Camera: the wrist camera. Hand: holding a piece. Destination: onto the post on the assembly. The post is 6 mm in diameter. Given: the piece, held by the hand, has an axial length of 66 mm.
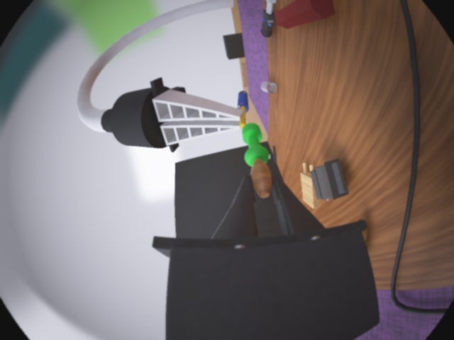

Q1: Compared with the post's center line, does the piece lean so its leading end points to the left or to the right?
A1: left

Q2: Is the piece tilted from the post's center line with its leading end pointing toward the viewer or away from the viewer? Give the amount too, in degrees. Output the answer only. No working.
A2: 4° toward

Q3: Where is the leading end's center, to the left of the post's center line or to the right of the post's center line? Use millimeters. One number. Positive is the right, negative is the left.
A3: 7.0

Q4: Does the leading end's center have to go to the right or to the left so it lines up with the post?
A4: left

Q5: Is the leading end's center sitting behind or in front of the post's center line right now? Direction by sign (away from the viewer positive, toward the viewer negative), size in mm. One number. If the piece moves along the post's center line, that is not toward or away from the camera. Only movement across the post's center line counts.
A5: -1.7
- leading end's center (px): (250,130)
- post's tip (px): (243,126)
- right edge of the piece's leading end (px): (260,129)
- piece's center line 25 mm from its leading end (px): (255,149)
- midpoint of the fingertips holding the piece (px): (260,177)
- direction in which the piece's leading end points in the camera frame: [-0.02, -0.75, 0.66]
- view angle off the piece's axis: 35°
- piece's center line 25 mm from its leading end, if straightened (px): (252,147)
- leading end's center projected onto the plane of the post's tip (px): (250,124)
